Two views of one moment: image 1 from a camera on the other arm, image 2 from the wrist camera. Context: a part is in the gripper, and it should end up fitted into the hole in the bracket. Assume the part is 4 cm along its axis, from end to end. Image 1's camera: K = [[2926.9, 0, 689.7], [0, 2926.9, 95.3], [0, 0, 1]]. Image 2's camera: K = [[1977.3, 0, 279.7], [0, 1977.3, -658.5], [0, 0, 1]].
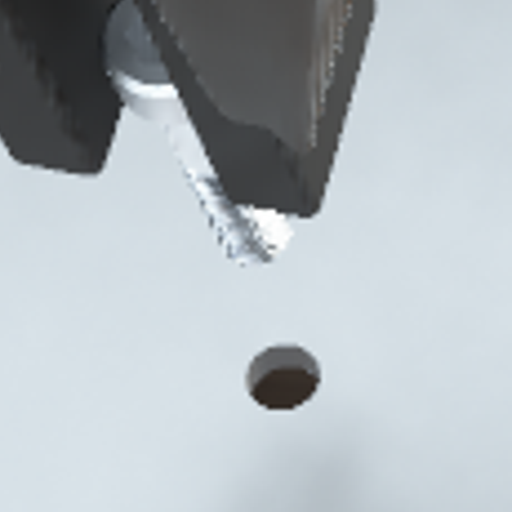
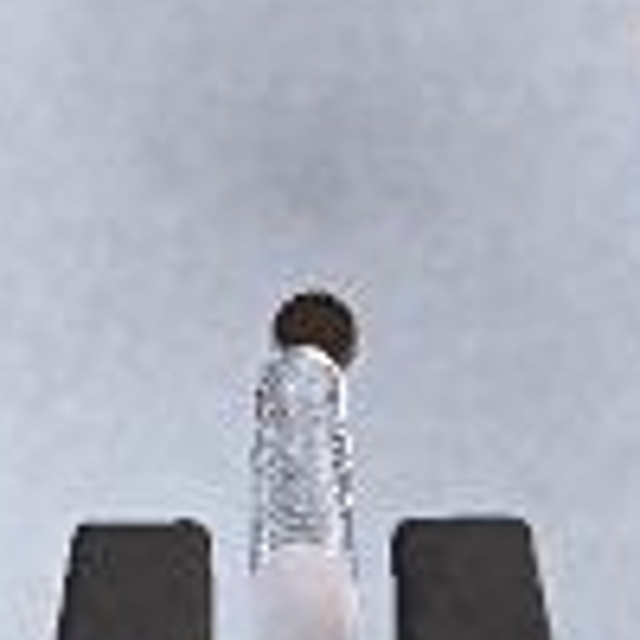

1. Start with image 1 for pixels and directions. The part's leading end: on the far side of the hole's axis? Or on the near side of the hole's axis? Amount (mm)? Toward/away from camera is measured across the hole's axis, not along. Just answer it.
Far side, 3.0 mm
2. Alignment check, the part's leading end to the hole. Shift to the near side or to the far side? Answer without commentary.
Near side
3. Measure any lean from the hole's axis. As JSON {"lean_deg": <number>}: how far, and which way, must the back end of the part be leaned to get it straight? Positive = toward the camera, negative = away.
{"lean_deg": -10}
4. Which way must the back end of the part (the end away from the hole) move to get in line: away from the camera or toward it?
Away from the camera
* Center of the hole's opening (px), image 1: (282, 377)
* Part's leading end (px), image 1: (256, 234)
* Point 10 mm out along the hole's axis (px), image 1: (270, 319)
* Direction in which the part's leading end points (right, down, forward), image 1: [0.03, 0.40, 0.92]
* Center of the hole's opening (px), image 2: (314, 337)
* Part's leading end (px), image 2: (300, 389)
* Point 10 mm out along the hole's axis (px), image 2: (315, 386)
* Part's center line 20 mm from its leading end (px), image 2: (302, 592)
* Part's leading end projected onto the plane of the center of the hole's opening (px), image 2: (300, 297)
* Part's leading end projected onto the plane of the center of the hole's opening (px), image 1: (281, 347)
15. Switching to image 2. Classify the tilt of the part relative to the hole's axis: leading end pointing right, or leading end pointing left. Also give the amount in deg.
0°
